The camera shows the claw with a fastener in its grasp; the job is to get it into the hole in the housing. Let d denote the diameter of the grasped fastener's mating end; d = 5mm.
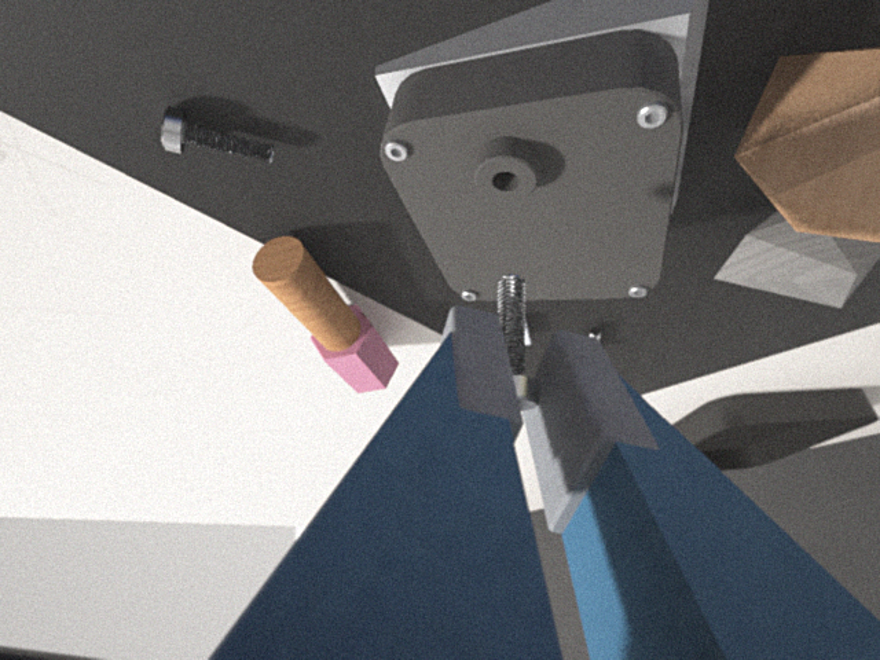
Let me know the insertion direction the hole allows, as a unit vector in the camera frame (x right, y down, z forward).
[0.15, -0.90, 0.42]
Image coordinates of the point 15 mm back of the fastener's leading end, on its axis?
(510, 358)
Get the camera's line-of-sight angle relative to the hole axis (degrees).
47°
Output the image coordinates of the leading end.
(512, 280)
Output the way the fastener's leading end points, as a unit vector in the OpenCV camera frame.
[0.07, -0.92, 0.38]
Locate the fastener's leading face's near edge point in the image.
(513, 273)
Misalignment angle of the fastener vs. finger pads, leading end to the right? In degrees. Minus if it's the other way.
-5
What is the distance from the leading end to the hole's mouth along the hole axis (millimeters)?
22.3 mm
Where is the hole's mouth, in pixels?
(505, 181)
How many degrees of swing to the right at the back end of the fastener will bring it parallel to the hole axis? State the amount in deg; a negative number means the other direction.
-5
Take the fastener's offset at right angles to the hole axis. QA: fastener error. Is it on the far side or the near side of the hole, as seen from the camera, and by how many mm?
Far side, 0.7 mm
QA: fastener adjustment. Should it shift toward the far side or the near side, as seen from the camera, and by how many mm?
Near side, 0.7 mm
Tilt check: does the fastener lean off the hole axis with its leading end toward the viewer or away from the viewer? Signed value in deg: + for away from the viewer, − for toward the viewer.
-3
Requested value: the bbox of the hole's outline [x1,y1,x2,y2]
[491, 171, 519, 191]
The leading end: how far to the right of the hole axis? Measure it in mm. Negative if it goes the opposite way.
3.3
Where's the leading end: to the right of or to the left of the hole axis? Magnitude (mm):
right, 3.3 mm
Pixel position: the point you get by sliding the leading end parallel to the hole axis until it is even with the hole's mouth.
(522, 185)
